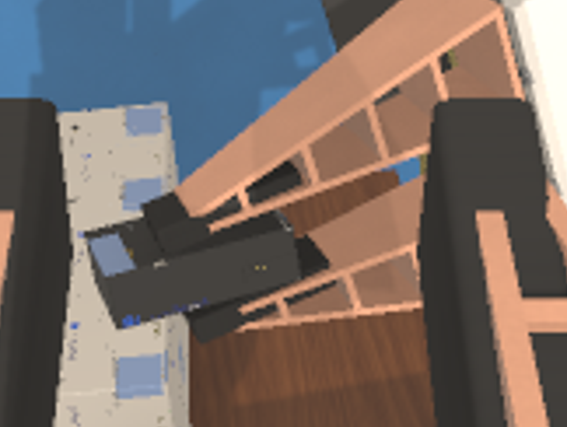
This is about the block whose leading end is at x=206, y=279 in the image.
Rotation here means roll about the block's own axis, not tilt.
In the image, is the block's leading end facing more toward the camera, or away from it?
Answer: Toward
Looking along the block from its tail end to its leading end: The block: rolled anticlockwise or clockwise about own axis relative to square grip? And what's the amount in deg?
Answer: 9° anticlockwise
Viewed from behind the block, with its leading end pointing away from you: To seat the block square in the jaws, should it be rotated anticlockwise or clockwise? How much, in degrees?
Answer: 9° clockwise
